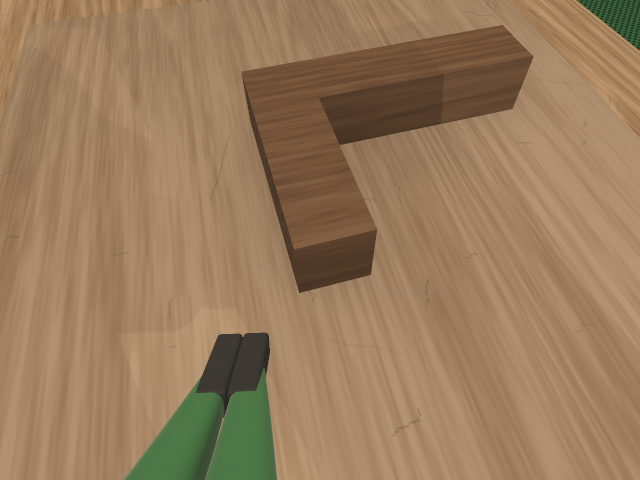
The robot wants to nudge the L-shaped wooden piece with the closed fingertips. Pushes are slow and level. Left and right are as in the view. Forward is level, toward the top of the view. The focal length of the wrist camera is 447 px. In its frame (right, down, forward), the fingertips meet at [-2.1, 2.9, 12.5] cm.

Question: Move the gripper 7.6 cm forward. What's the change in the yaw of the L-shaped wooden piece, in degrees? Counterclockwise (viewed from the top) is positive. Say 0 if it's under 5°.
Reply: 0

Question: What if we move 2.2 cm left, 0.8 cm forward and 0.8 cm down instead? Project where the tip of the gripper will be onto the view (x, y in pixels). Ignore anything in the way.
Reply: [179, 329]

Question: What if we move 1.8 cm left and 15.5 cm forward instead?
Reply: [238, 39]

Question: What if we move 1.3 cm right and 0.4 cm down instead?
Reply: [291, 348]
